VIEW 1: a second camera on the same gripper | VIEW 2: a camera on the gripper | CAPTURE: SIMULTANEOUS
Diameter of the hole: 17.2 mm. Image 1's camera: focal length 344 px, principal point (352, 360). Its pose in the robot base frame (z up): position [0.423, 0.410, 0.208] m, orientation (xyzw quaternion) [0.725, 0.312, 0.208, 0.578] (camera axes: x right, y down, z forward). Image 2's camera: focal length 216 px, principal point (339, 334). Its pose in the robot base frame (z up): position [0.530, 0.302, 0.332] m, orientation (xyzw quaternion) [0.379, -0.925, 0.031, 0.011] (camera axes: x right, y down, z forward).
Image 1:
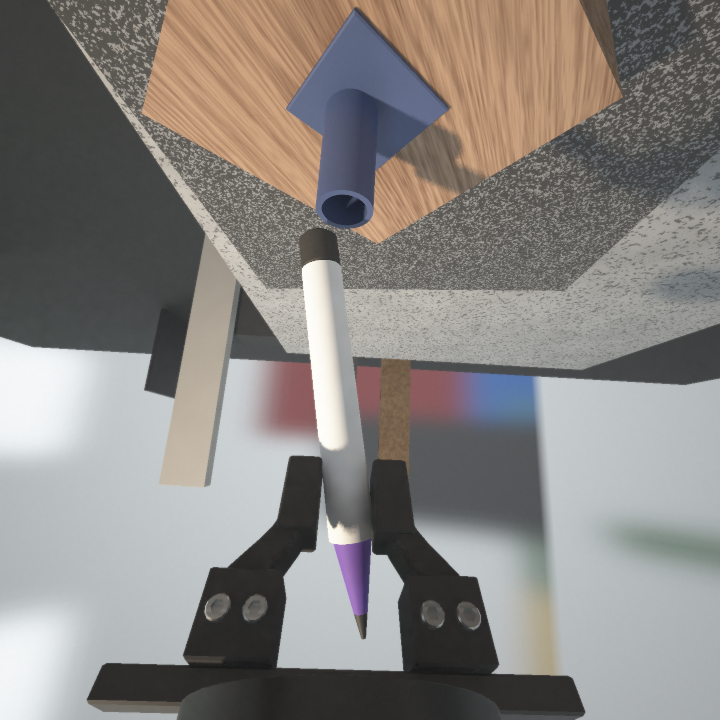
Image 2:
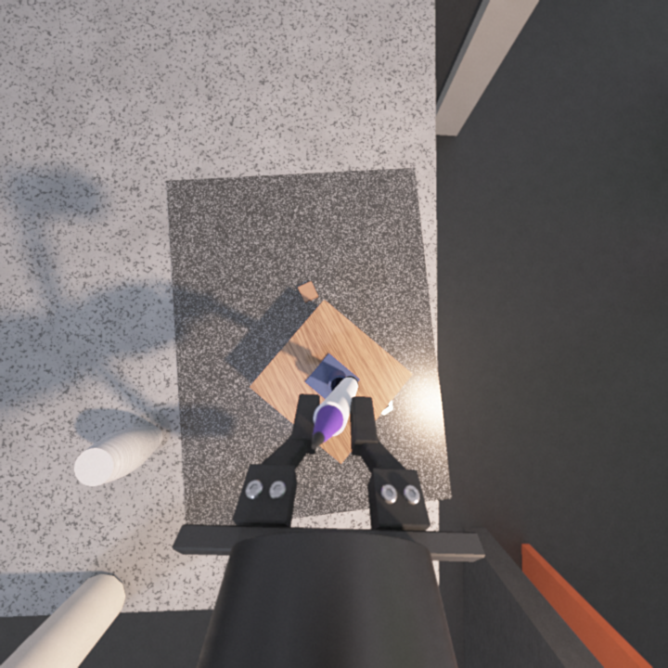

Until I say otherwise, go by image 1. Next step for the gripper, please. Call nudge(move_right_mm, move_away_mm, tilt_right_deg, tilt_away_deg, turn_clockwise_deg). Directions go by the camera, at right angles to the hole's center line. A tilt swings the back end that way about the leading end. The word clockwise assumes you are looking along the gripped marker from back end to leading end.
nudge(9.1, -5.3, -11, 0, 0)
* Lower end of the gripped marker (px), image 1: (317, 238)
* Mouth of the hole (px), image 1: (344, 210)
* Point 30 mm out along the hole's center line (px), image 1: (339, 283)
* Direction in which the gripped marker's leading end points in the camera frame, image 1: [-0.12, -0.97, 0.22]
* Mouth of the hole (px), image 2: (339, 386)
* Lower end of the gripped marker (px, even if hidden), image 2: (350, 383)
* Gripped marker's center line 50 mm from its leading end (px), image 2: (344, 394)
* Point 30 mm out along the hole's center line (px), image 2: (341, 393)
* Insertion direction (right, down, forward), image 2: [-0.04, 0.05, 1.00]
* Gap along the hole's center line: 9.3 mm
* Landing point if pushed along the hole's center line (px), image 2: (349, 381)
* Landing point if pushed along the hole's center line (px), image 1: (319, 216)
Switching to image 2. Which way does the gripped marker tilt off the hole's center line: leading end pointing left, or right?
Right
